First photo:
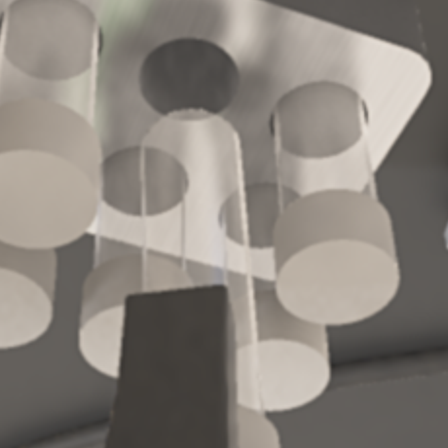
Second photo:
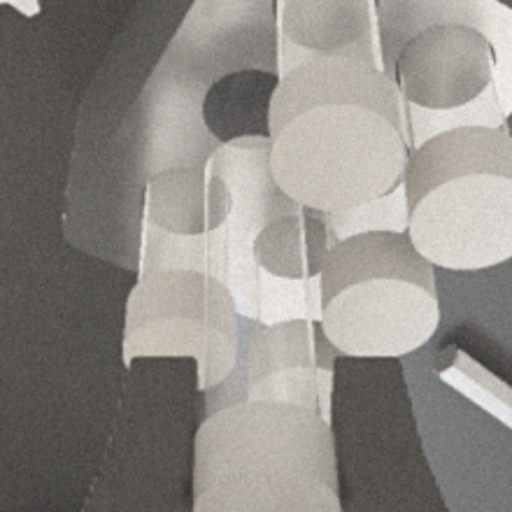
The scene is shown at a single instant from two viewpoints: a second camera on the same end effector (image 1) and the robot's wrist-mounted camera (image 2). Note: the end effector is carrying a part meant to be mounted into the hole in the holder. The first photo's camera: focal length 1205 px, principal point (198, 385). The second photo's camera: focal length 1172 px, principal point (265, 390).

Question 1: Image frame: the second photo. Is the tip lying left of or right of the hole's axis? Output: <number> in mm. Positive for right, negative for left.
0.1
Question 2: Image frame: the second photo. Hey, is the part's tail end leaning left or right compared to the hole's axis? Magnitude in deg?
Right, 1°
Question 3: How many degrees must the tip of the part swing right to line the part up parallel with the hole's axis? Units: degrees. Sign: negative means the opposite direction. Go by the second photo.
1
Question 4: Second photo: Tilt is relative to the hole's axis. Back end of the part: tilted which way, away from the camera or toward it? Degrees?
Toward the camera, 2°
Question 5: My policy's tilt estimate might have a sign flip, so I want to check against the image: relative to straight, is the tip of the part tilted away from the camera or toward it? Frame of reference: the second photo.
The tip is tilted away from the camera.
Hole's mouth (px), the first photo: (189, 80)
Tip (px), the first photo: (190, 144)
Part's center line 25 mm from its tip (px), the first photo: (196, 267)
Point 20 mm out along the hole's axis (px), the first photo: (189, 166)
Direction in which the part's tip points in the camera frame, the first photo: [-0.04, -0.79, 0.61]
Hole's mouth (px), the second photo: (251, 110)
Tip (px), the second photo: (251, 170)
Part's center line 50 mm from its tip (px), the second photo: (262, 418)
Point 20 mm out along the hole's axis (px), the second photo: (251, 192)
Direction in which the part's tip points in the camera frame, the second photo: [-0.03, -0.75, 0.66]
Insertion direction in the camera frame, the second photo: [-0.01, -0.77, 0.64]
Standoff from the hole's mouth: 15.0 mm
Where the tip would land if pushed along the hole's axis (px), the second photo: (251, 110)
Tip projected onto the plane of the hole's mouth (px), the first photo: (189, 81)
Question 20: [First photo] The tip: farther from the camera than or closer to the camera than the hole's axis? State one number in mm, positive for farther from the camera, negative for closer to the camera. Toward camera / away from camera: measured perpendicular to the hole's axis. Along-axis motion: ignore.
0.1
